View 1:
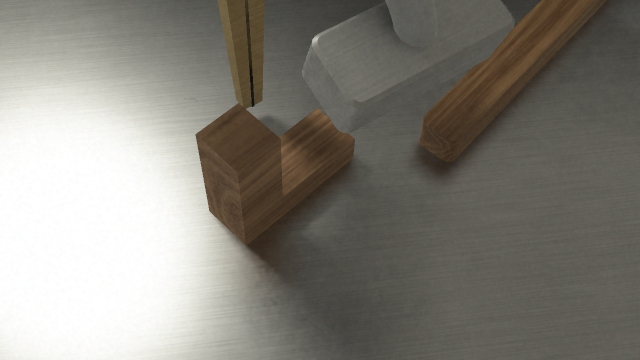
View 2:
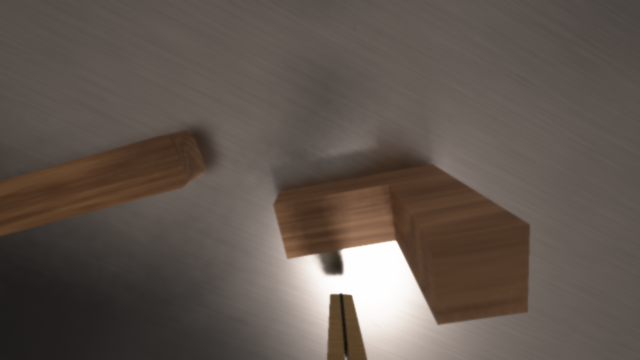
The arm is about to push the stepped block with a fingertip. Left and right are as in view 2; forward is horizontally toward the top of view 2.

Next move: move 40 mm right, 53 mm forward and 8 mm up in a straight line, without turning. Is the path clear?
No
